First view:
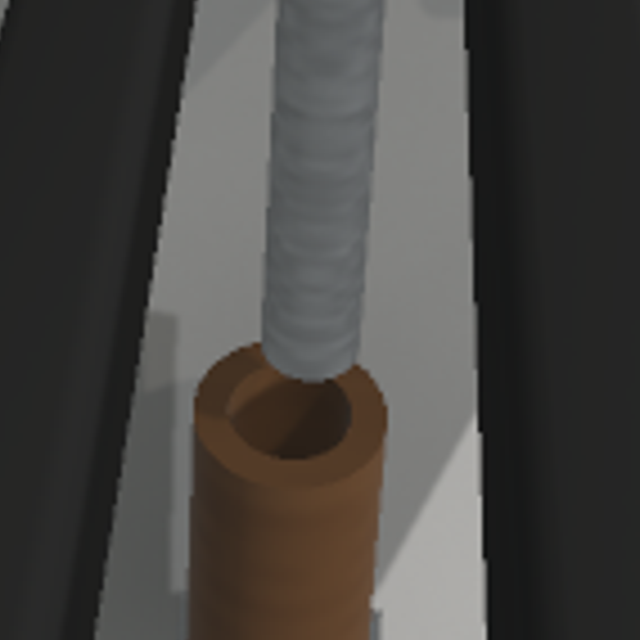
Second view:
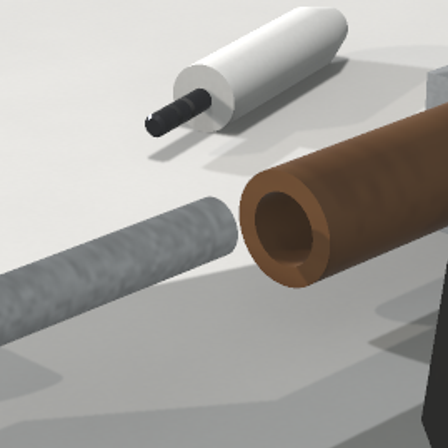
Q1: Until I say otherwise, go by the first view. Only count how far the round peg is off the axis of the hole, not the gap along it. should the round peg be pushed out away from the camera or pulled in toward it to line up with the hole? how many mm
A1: pushed out away from the camera, 2.9 mm

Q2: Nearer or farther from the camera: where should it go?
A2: farther

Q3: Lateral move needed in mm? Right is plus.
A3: -1.1 mm

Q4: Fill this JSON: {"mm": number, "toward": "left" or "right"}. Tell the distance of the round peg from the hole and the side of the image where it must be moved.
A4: {"mm": 1.1, "toward": "left"}
